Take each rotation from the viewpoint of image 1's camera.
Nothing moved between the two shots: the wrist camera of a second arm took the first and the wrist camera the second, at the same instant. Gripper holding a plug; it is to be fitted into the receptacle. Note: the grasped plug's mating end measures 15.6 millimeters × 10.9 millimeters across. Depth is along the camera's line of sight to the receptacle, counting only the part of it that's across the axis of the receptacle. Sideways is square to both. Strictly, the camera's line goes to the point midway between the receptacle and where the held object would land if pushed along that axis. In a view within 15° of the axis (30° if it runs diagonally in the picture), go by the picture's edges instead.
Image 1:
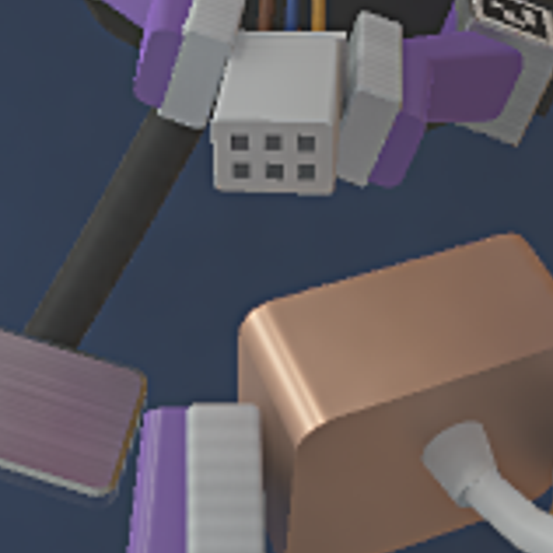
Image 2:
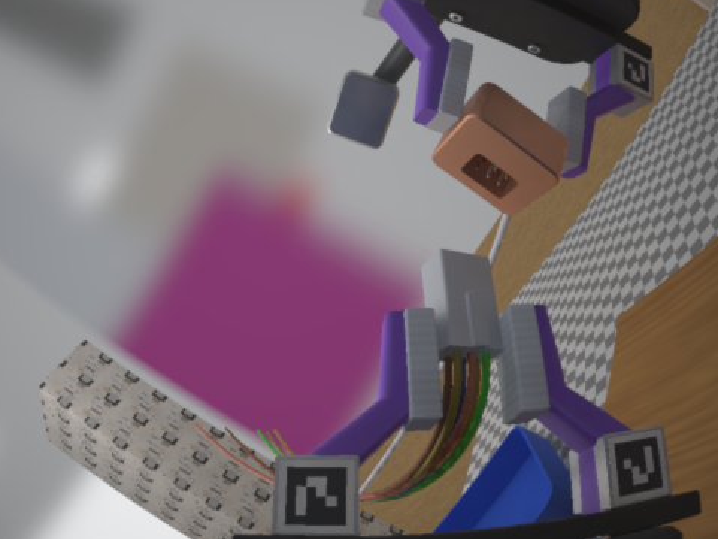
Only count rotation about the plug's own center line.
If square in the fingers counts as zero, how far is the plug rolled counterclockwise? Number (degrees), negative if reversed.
20
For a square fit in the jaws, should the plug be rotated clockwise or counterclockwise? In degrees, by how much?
Clockwise, 20°
